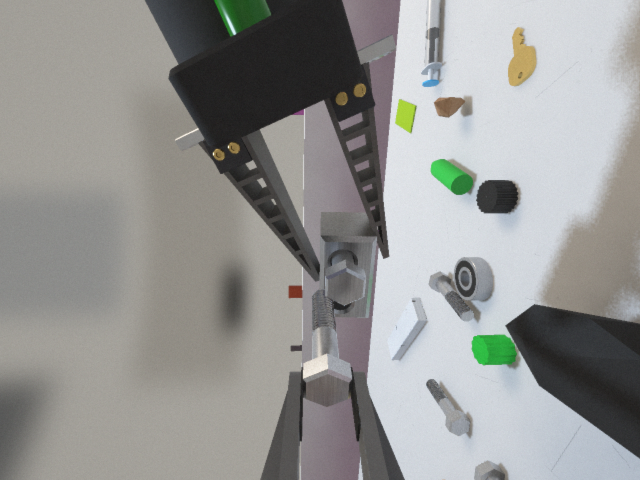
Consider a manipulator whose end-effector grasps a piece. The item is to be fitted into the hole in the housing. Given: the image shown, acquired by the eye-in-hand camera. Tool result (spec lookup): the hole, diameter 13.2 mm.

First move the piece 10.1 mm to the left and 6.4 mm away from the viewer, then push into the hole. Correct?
No. That move goes the wrong way. Swing the piece's tail end 2.2 degrees to the left, pivoting on its tip. Shift the piece 10.1 mm to the right and 6.4 mm away from the viewer. Then slide it straight in.
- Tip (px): [322, 297]
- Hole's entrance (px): [340, 303]
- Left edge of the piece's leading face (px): [312, 297]
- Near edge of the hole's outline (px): [340, 293]
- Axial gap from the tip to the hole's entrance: 2.4 mm
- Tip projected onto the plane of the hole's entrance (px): [322, 294]
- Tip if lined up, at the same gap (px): [340, 305]
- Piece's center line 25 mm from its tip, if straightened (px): [322, 329]
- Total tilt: 2.2 degrees
